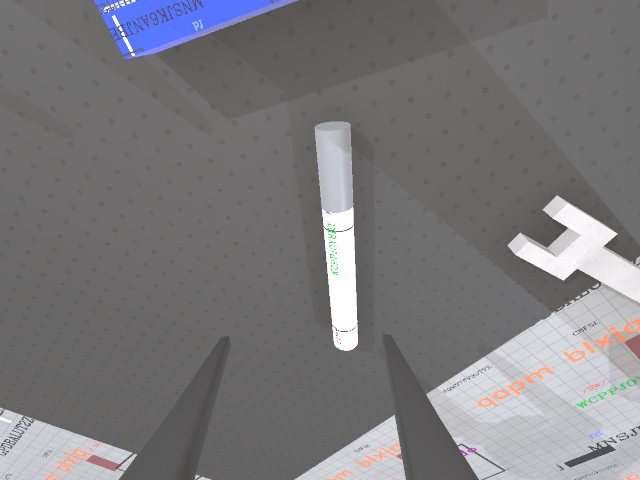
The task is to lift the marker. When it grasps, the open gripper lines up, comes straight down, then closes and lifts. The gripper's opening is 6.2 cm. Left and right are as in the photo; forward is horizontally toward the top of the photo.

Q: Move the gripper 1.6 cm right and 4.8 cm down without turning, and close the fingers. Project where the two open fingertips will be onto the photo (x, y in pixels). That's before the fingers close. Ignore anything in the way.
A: (282, 269) and (401, 267)

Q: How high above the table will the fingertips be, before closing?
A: 2.2 cm

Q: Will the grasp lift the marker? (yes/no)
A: no

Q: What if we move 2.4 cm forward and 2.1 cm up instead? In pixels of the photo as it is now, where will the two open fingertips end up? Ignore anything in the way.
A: (205, 340) and (398, 338)

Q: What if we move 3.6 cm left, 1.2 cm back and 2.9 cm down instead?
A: (174, 312) and (299, 310)

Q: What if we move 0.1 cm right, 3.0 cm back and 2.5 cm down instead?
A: (250, 342) and (371, 341)
